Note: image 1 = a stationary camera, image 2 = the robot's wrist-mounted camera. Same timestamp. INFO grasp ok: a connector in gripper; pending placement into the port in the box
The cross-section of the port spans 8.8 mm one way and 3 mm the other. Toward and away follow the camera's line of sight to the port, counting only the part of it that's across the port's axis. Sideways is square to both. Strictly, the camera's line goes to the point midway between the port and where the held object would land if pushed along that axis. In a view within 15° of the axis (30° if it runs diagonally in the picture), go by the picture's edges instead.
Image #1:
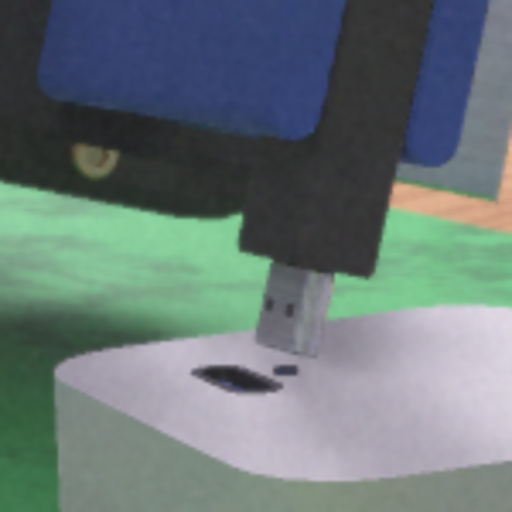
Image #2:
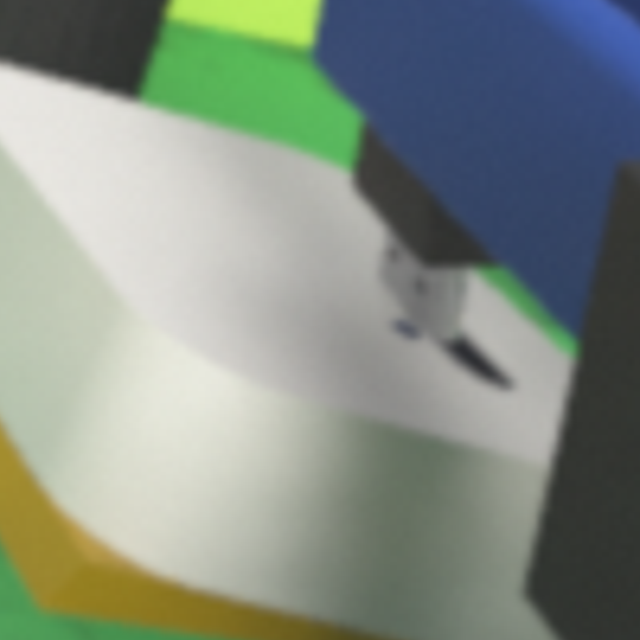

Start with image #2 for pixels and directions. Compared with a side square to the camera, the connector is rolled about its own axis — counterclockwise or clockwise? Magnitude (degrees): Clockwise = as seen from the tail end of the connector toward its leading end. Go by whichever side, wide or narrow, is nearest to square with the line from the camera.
Counterclockwise, 34°
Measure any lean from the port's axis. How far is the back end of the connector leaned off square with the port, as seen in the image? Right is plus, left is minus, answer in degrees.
-10°
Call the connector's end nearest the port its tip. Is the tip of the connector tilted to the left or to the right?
The tip is tilted to the right.
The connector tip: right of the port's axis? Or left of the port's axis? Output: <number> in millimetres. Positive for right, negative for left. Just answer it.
-3.3
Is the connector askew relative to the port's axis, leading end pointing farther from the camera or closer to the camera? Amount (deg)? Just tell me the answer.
Farther, 15°
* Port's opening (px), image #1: [236, 379]
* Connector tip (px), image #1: [285, 351]
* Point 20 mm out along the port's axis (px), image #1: [225, 134]
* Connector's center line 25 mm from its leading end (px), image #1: [350, 44]
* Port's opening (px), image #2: [457, 345]
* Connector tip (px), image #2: [416, 307]
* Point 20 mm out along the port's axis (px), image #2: [571, 113]
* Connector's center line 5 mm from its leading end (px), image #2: [427, 250]
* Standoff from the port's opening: 1.9 mm
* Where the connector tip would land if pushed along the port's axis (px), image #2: [405, 329]
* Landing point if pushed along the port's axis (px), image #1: [286, 374]
